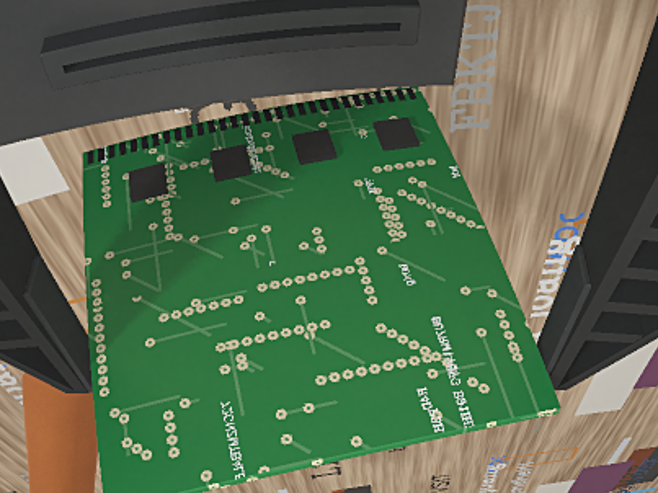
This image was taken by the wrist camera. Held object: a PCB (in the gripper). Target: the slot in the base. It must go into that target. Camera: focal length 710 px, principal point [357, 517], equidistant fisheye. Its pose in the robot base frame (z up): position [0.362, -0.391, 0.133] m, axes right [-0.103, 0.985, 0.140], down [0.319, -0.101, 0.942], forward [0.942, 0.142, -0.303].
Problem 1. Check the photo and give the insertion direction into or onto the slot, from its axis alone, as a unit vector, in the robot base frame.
[0.00, 0.00, -1.00]
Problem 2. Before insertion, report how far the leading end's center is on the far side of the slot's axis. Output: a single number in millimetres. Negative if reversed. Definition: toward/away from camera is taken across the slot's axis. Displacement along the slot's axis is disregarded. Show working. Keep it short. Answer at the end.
Leading end at [251, 114], slot at [229, 39]
Gap along the axis ≈ 12.0 mm
Pushed straight in, it lands at [248, 76]
Its miss has a component of 38.1 px away from the camera
Scale that way ≈ 4.19 px/mm
Offset = 38.1 / 4.19 = 9.1 mm
=> 9.1
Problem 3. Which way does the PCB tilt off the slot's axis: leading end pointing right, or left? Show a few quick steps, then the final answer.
Leading end at [251, 114]
50 mm back along its center line: [306, 336]
If it were straight, that would be at [271, 342]
The difference has a component of 35.0 px right
At about 7.22 px/mm, that's 35.0 / 7.22 = 4.8 mm
Its back end leans asin(4.8 / 50) = 6° that way, so its leading end points left
=> left
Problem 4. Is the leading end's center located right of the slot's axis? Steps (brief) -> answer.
Leading end at [251, 114], slot at [229, 39]
Gap along the axis ≈ 12.0 mm
Pushed straight in, it lands at [248, 76]
Its miss has a component of 16.1 px right
Scale that way ≈ 5.45 px/mm
Offset = 16.1 / 5.45 = 3.0 mm
=> yes
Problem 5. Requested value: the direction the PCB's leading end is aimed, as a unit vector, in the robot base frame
[0.01, -0.10, -1.00]
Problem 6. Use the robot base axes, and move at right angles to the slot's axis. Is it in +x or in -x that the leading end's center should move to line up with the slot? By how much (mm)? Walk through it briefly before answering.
Move right ≈ -2.9 mm, along [-0.03, 1.00, 0.00]
Move away from the camera ≈ -9.1 mm, along [1.00, 0.03, 0.00]
x: -2.9 × -0.03 + -9.1 × 1.0 = -9.0 mm
=> -x, 9.0 mm
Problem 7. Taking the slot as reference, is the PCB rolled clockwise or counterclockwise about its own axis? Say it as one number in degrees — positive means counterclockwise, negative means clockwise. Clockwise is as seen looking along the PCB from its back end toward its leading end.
1
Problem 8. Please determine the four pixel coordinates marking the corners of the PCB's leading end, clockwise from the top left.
[87, 150], [412, 85], [412, 92], [90, 156]
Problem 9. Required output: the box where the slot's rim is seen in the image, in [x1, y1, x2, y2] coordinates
[66, 22, 396, 72]
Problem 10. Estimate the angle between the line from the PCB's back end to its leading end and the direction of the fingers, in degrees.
90°
